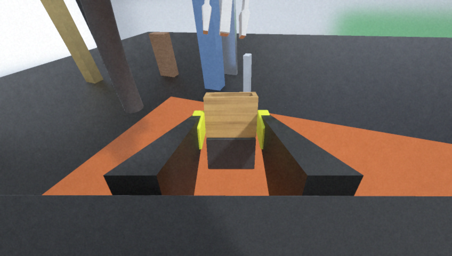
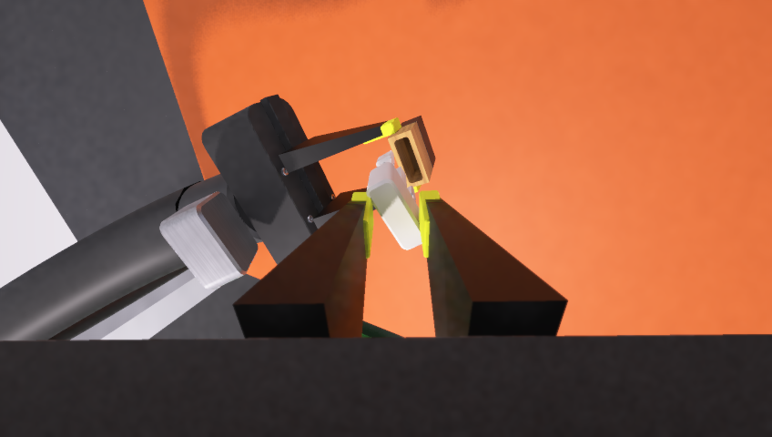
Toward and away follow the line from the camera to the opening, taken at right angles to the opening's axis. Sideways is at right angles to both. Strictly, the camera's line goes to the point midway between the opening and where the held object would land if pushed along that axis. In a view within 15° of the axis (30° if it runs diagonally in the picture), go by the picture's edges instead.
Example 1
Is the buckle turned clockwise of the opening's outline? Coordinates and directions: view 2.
No.

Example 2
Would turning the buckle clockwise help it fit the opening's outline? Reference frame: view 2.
Yes.

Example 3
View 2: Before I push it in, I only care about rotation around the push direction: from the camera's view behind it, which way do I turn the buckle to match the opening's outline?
Clockwise

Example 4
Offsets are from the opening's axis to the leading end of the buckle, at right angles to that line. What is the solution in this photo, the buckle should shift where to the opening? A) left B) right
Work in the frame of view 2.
B

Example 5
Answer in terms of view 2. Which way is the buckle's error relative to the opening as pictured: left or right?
Left

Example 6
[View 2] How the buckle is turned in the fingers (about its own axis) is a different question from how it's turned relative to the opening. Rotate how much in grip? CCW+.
-28.3°

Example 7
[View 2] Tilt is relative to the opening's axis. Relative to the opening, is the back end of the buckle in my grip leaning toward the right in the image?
Yes

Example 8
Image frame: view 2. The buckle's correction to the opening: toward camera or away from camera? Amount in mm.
Away from camera, 2 mm.
